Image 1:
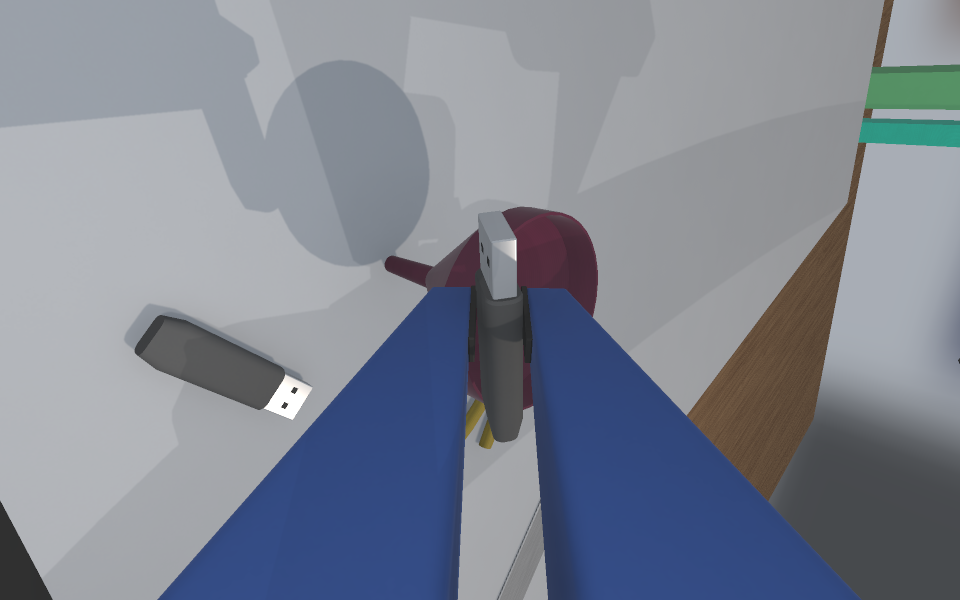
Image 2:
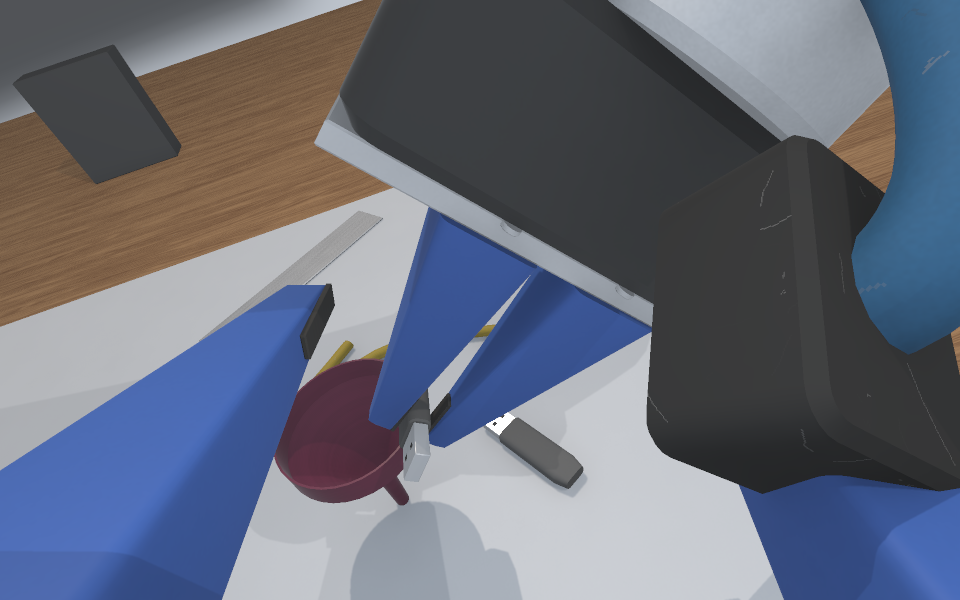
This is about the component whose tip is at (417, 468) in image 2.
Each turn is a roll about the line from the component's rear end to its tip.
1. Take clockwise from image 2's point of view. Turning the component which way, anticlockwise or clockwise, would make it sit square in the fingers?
clockwise
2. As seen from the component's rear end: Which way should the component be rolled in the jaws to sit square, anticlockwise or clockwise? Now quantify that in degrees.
anticlockwise, 12 degrees
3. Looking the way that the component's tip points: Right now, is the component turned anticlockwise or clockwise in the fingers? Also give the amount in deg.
clockwise, 12 degrees
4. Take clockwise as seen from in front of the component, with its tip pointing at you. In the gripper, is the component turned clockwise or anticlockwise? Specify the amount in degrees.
anticlockwise, 12 degrees
